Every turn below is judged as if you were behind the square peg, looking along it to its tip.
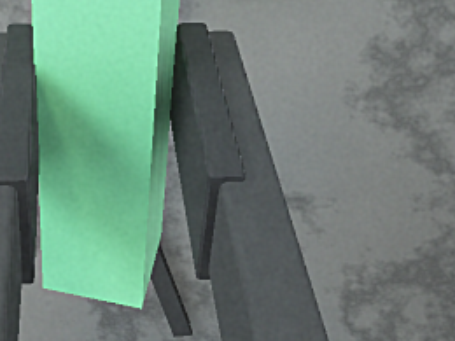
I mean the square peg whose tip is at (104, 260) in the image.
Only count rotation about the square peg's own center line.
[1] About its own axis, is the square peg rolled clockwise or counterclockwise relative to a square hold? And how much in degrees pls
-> clockwise, 16°
